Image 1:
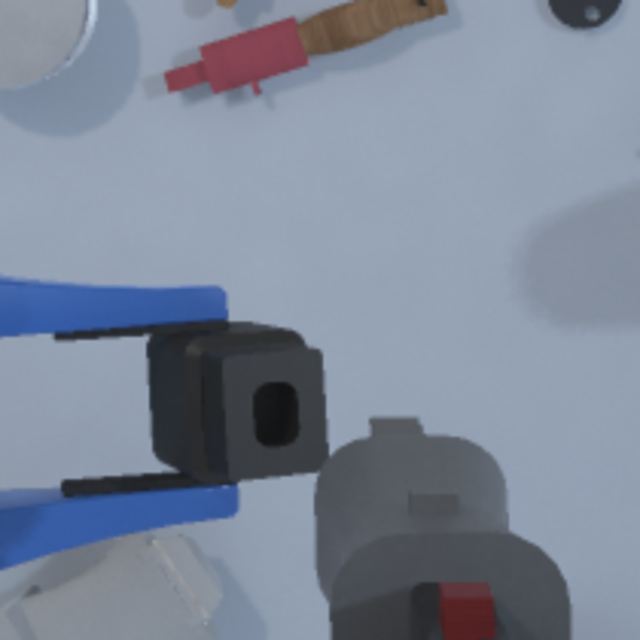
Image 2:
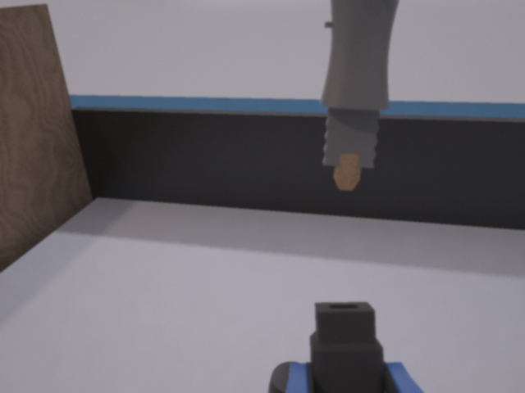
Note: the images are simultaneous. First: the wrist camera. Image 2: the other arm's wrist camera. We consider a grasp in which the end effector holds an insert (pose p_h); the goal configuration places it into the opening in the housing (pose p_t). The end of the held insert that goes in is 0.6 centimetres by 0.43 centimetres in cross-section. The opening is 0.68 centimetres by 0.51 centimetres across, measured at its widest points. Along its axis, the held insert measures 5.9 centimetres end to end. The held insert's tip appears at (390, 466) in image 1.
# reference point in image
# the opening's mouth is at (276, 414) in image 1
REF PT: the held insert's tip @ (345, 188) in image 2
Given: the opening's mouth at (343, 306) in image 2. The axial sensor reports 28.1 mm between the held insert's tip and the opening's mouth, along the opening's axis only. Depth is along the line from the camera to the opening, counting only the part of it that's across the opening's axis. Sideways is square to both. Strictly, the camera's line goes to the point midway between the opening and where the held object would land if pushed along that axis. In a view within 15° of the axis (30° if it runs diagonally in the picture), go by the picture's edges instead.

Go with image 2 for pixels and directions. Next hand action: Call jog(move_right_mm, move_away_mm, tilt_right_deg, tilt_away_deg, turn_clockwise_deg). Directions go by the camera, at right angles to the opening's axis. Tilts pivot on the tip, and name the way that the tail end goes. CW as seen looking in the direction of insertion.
jog(-1.4, -0.1, -7, 20, -1)
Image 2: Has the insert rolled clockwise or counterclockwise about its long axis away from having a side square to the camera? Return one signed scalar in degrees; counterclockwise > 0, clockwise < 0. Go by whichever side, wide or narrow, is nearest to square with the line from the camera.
7
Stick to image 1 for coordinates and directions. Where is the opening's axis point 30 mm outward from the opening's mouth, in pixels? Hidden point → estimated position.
(398, 454)
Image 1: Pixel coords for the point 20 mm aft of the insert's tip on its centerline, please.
(411, 532)
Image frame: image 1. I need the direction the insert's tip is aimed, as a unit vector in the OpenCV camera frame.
[0.05, -0.03, 1.00]
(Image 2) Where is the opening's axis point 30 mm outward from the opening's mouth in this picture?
(339, 181)
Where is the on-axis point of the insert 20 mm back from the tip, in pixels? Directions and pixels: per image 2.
(353, 104)
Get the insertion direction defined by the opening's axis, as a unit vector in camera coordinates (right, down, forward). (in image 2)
[0.02, 1.00, -0.05]
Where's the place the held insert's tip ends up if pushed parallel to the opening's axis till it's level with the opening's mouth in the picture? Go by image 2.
(349, 306)
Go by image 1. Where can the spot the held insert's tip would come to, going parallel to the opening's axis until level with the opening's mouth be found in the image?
(276, 427)
